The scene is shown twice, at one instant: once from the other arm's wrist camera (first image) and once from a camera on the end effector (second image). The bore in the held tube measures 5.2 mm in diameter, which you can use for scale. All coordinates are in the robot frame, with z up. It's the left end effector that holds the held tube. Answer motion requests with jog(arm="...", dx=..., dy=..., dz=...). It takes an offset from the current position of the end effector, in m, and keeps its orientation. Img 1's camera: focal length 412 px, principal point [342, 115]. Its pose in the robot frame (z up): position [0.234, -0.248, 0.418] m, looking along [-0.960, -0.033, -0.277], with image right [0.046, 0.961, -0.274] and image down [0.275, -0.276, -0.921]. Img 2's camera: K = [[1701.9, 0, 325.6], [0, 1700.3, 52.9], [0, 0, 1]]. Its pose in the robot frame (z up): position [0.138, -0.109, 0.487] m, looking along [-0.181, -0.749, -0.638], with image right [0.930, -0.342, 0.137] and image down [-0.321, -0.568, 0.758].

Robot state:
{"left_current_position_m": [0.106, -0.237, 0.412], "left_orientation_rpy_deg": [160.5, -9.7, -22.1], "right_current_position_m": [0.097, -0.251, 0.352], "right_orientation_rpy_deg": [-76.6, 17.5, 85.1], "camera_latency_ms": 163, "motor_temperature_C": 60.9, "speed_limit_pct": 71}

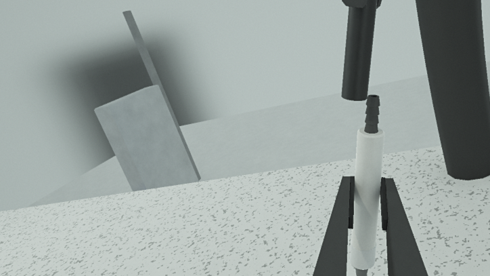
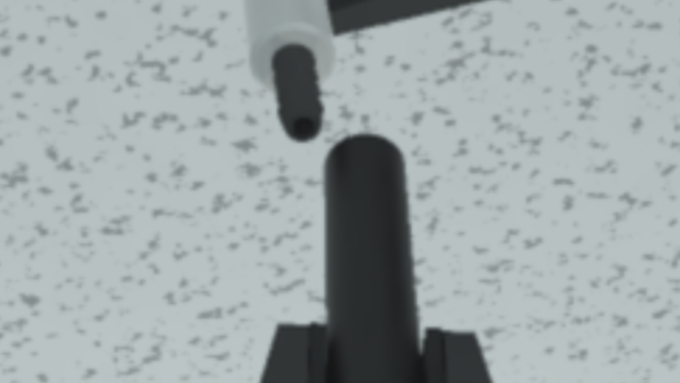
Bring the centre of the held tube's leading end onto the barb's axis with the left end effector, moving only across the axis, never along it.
jog(arm="left", dx=-0.004, dy=0.006, dz=-0.002)
